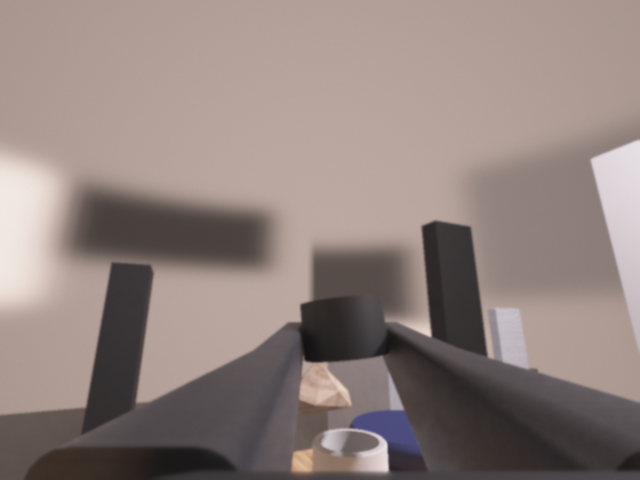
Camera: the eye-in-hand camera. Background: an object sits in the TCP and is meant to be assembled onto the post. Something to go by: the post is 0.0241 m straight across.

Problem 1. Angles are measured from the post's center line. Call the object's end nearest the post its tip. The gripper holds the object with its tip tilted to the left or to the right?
The tip is tilted to the right.
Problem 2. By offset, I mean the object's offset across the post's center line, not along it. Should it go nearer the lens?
No
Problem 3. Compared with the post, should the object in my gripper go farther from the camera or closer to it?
It should go farther from the camera.
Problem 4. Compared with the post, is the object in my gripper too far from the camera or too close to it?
It's too close to the camera.
